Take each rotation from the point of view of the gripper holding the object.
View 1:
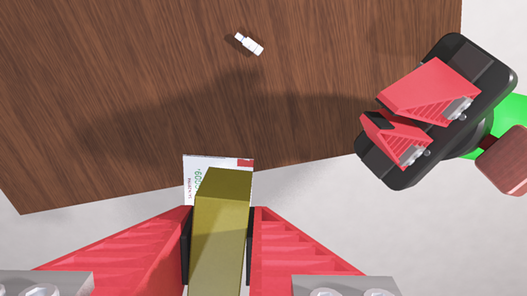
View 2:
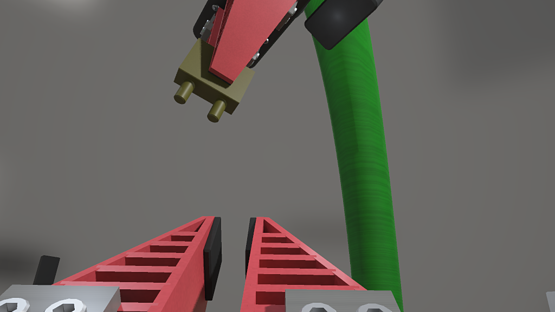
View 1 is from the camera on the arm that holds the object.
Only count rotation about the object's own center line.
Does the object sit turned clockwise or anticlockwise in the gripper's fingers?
Clockwise
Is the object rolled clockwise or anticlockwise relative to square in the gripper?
Clockwise
